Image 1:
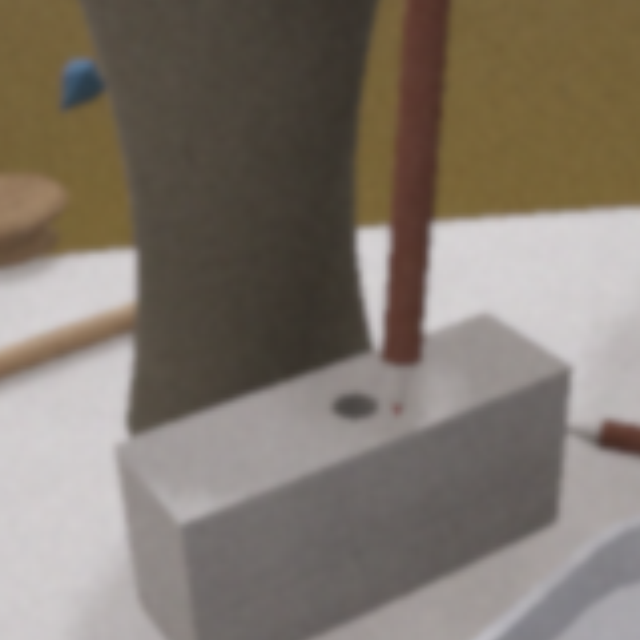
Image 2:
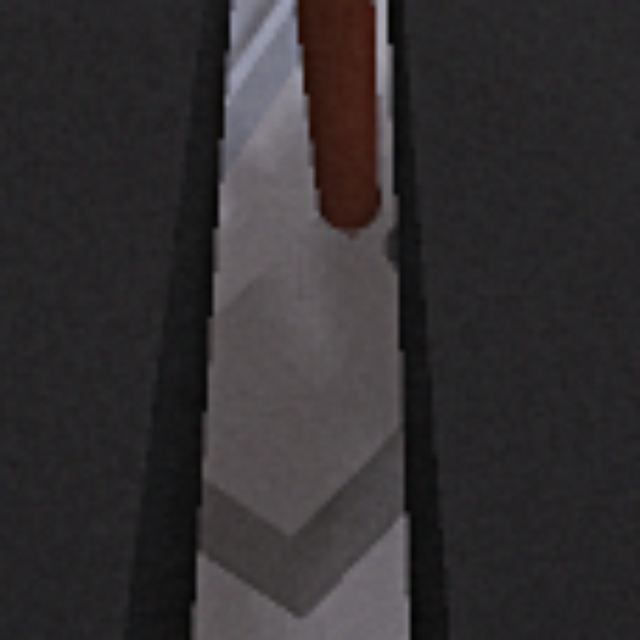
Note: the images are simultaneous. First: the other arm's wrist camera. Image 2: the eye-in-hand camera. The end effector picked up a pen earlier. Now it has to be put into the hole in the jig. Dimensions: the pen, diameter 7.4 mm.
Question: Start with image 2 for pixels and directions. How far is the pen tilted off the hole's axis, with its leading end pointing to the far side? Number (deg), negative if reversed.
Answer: 9
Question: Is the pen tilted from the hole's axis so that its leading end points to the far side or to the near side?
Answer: far side
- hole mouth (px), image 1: [355, 406]
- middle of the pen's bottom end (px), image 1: [396, 416]
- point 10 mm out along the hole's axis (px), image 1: [354, 358]
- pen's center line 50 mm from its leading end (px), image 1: [417, 140]
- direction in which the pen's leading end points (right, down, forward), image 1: [-0.05, 0.92, 0.38]
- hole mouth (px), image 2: [418, 245]
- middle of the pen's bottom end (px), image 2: [351, 237]
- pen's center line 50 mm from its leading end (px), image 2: [338, 58]
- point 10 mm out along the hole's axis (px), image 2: [421, 206]
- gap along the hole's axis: 0.2 mm
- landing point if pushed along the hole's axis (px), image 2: [351, 238]
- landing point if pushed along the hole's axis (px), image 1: [396, 417]
